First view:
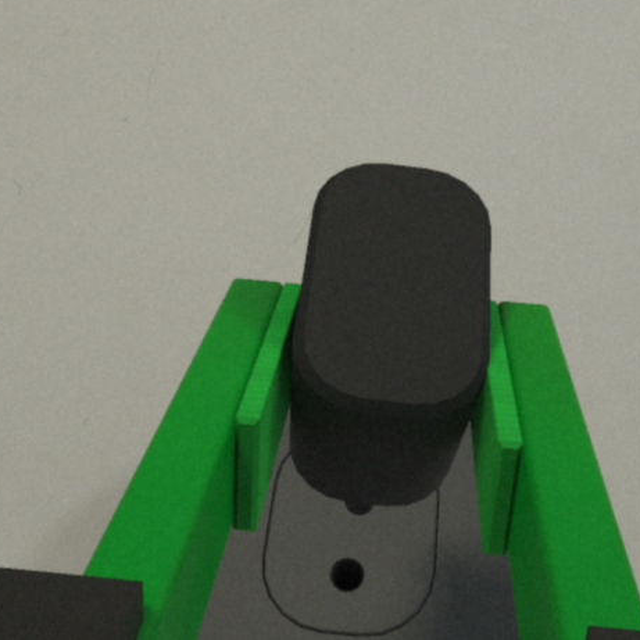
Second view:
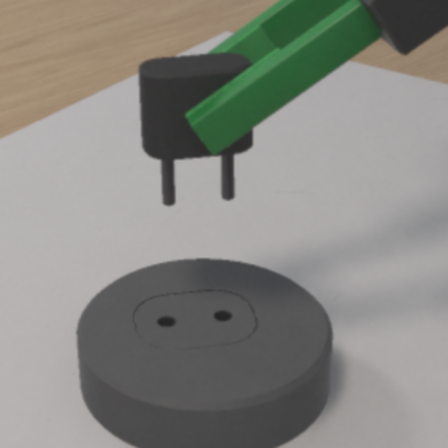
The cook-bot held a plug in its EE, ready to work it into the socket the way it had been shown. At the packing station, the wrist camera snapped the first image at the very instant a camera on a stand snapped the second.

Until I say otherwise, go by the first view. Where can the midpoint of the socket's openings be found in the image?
(352, 524)

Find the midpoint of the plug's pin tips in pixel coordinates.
(364, 442)

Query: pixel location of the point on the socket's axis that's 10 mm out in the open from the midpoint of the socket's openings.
(350, 505)

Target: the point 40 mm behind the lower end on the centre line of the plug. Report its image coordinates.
(393, 299)

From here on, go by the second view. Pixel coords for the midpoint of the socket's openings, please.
(194, 318)

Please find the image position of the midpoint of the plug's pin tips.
(198, 201)

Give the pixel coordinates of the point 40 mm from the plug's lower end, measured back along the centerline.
(195, 79)

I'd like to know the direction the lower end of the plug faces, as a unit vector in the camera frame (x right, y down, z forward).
[0.06, 0.93, 0.37]

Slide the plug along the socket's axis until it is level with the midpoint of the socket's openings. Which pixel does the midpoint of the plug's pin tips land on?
(199, 311)

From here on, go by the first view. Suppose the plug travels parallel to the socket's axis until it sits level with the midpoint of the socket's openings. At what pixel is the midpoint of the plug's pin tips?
(370, 539)

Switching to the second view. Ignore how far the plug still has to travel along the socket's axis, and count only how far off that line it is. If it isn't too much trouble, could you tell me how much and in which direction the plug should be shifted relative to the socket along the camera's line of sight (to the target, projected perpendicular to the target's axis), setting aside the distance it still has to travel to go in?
4.1 mm toward the camera

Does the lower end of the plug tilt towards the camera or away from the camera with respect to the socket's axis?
towards

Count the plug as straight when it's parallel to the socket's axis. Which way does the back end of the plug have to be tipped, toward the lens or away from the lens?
Toward the lens

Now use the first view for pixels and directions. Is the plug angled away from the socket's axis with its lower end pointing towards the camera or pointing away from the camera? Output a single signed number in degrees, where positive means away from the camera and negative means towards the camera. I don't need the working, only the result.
2

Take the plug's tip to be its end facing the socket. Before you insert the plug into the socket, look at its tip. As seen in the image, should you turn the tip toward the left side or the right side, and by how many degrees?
The right side, 6 degrees

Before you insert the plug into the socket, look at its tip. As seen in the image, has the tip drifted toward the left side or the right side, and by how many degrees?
The left side, 6 degrees
